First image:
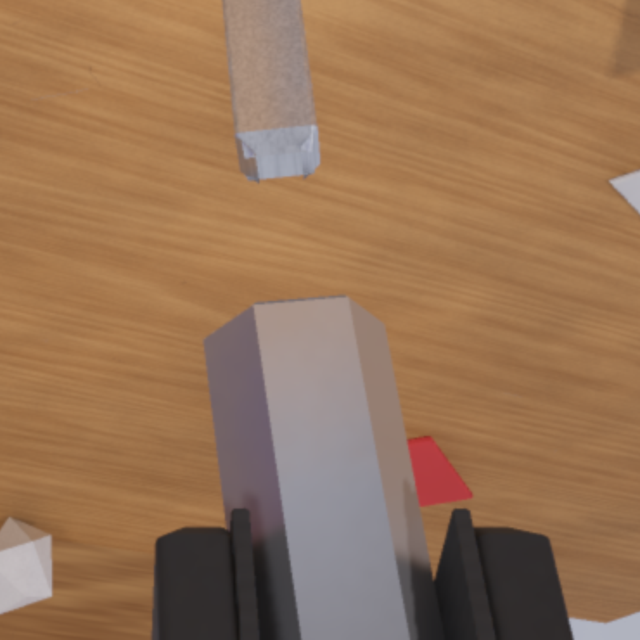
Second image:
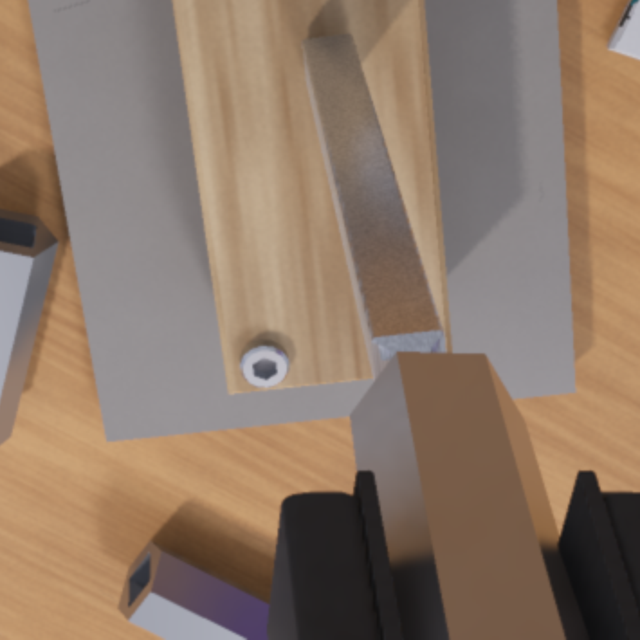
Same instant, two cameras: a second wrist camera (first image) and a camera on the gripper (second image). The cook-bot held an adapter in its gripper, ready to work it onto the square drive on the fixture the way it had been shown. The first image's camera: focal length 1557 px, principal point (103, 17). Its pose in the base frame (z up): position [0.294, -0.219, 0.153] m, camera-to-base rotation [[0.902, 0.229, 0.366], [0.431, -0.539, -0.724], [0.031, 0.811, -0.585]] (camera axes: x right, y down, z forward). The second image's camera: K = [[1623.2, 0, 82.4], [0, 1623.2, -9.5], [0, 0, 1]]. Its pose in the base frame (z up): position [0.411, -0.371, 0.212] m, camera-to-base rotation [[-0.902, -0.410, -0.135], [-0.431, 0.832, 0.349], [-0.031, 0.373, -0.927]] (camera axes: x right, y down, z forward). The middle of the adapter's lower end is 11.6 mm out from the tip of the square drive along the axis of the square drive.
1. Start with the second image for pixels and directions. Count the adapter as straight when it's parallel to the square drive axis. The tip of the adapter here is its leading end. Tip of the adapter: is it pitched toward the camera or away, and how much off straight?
Away, 3°
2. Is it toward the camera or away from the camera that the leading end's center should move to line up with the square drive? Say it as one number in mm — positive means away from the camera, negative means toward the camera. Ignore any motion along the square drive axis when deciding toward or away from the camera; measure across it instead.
4.1
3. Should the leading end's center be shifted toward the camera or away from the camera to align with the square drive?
away
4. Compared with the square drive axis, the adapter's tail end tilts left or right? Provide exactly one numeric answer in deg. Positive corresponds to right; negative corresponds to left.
-2
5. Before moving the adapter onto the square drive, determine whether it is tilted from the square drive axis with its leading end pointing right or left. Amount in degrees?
right, 2 degrees
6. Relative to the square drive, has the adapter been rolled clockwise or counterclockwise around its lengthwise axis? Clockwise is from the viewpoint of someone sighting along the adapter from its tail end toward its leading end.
counterclockwise
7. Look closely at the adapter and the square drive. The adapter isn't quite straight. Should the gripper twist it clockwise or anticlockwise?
clockwise
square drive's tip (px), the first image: (279, 166)
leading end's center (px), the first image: (293, 328)
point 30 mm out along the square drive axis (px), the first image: (324, 559)
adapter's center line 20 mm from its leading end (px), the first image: (336, 605)
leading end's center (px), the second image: (436, 415)
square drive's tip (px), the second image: (412, 373)
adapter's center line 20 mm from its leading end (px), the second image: (472, 584)
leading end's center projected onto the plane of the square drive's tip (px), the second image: (413, 332)
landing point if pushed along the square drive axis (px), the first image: (278, 192)
